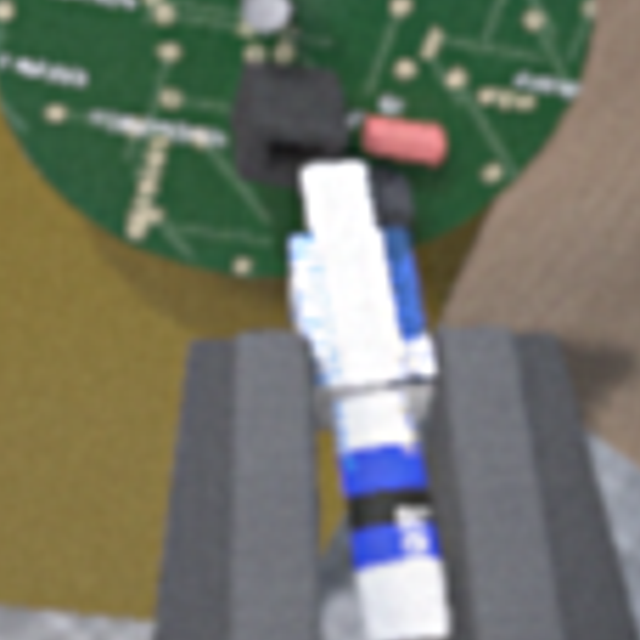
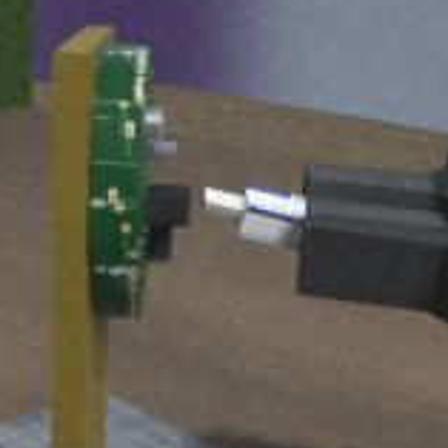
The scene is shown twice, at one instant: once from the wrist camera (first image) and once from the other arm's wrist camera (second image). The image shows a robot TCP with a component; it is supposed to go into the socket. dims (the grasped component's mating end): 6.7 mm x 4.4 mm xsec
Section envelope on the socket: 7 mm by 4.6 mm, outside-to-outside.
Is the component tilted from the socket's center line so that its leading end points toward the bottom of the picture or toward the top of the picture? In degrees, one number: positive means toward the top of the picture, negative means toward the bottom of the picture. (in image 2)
11

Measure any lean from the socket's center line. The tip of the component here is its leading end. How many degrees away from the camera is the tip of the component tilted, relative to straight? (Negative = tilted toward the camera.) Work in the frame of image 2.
-9°

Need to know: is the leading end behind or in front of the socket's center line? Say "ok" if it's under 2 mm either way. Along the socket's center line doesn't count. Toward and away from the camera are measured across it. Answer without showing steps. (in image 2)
behind

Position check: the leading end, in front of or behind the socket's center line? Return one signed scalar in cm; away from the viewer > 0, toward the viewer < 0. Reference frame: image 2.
0.4

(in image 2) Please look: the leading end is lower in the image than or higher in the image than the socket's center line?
higher

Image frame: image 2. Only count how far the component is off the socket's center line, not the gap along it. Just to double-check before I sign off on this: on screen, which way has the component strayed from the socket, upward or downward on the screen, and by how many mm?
Upward, 2 mm

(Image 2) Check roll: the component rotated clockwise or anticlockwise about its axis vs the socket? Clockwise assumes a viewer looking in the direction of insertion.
anticlockwise

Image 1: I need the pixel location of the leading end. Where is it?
(332, 177)

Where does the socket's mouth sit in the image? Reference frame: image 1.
(292, 158)

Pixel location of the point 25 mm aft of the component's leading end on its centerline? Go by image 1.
(366, 374)

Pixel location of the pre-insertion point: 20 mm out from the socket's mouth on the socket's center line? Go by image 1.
(309, 280)

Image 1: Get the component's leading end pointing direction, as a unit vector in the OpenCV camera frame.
[-0.11, -0.75, 0.65]

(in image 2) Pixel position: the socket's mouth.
(190, 206)

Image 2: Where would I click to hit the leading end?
(203, 199)

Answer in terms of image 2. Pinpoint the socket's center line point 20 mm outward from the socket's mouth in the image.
(263, 209)

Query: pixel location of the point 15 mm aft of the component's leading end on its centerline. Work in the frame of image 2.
(255, 212)

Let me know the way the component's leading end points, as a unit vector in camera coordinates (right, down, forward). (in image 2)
[-0.97, -0.22, -0.02]

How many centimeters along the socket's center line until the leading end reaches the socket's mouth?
0.4 cm

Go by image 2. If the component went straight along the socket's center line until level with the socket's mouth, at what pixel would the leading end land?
(190, 199)

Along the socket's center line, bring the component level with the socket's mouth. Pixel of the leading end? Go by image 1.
(329, 157)

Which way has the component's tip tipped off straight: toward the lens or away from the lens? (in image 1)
Toward the lens, by 14°.
